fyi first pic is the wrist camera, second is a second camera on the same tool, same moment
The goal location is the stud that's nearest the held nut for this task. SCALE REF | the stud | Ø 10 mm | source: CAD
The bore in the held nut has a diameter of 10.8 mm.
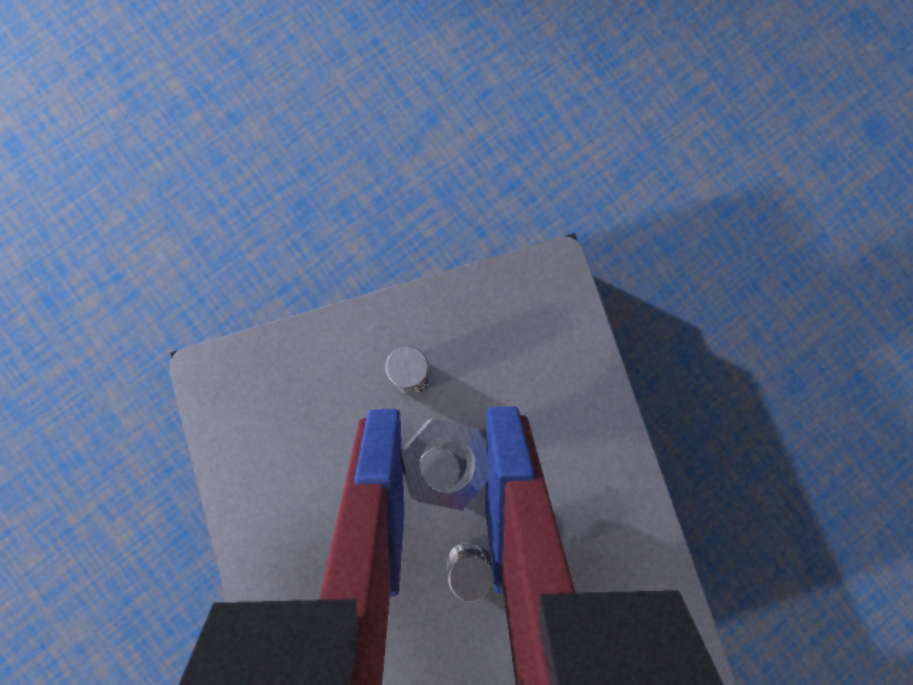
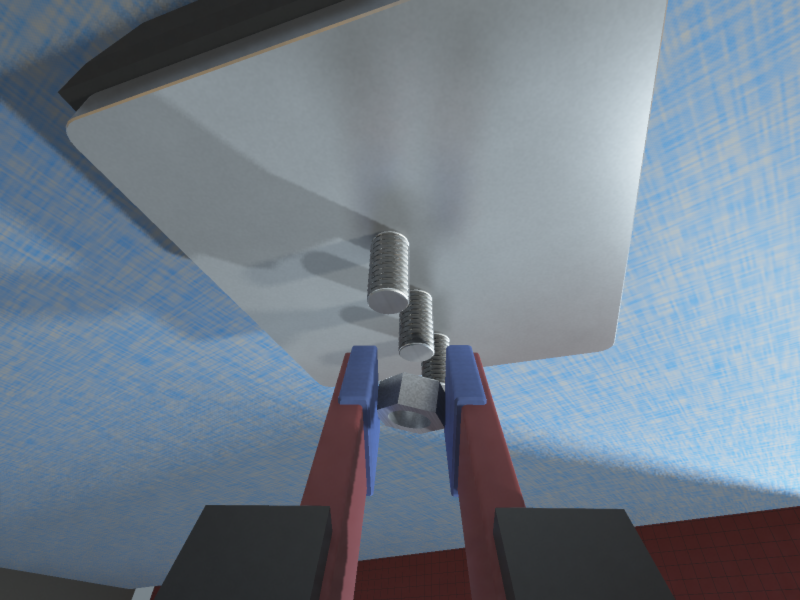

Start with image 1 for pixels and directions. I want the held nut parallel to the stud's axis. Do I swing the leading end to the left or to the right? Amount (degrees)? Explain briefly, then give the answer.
Leading end at (441, 462)
10 mm back along its center line: (449, 464)
If it were straight, that would be at (441, 464)
The difference has a component of 8.0 px to the right
At about 5.24 px/mm, that's 8.0 / 5.24 = 1.5 mm
Its back end leans asin(1.5 / 10) = 9° that way, so its leading end points to the left
Answer: 9° right
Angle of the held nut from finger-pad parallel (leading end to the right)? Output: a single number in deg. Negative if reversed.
-9
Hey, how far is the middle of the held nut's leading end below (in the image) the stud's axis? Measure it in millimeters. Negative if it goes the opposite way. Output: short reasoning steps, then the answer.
Leading end at (441, 462), stud at (438, 470)
Gap along the axis ≈ 9.4 mm
Pushed straight on, it lands at (441, 461)
Its miss has a component of 8.7 px toward the top of the picture
Scale that way ≈ 4.61 px/mm
Offset = 8.7 / 4.61 = 1.9 mm
Answer: -1.9
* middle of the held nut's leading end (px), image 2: (414, 388)
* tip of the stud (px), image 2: (416, 353)
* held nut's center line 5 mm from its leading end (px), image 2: (411, 406)
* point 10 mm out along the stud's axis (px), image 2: (416, 387)
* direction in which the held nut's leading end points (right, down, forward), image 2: [0.17, -0.79, 0.59]
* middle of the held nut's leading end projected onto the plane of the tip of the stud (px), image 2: (414, 357)
